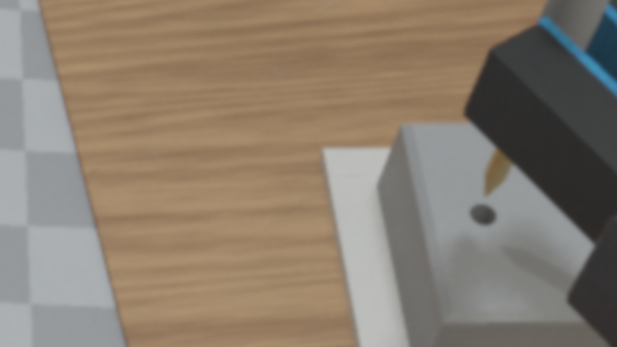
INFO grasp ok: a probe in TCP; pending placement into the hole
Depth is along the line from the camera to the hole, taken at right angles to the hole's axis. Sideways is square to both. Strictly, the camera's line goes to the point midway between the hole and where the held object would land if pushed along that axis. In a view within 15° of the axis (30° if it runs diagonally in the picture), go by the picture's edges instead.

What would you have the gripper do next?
Move the probe 0.0013 m right and 0.0054 m away from the camera. Then guide it straight in.

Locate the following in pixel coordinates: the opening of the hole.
[483, 214]

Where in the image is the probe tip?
[485, 196]

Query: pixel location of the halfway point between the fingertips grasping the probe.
[550, 37]

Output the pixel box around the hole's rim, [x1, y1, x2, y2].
[469, 203, 496, 225]

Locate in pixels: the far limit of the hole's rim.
[487, 205]

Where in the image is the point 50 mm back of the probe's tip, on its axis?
[561, 34]

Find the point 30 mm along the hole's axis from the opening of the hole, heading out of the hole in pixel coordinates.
[525, 125]

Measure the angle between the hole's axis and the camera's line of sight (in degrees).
42 deg

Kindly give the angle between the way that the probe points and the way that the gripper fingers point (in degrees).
90 deg

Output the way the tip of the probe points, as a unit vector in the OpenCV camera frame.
[-0.06, 0.50, 0.86]

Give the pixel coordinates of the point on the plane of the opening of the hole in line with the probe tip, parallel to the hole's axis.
[469, 229]
